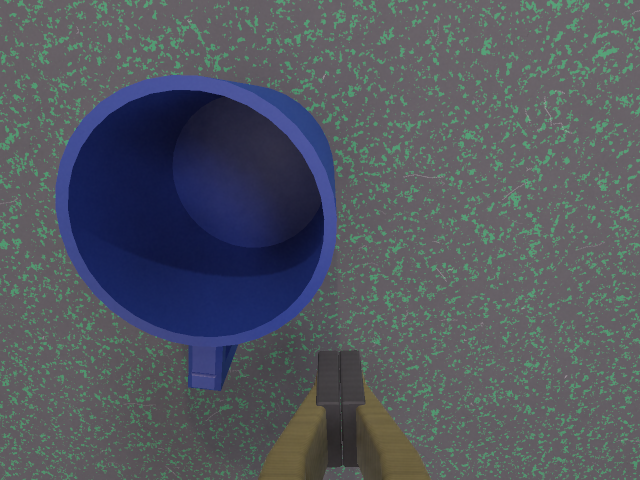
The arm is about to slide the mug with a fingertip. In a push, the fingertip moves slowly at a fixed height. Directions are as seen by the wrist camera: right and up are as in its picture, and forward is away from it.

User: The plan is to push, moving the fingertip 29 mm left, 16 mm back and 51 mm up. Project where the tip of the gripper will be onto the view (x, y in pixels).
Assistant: (252, 238)

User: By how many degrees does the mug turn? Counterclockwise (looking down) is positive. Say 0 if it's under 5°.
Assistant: 16
